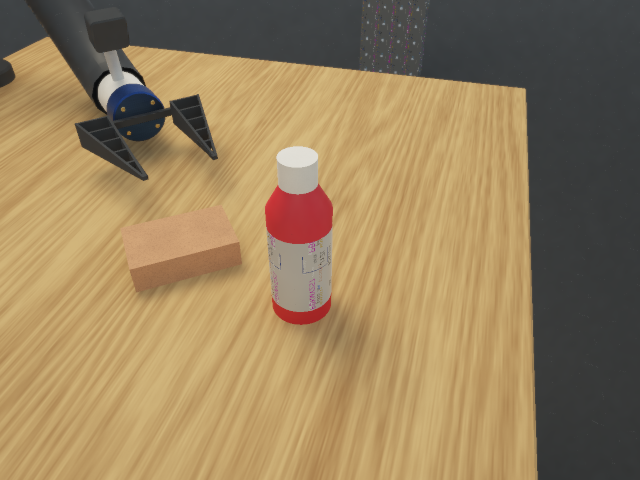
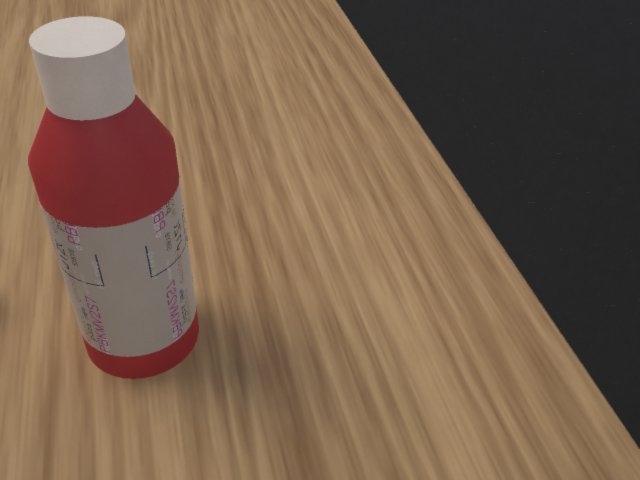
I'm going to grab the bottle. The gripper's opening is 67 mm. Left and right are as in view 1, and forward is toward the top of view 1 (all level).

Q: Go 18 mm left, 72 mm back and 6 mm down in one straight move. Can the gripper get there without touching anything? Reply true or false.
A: true
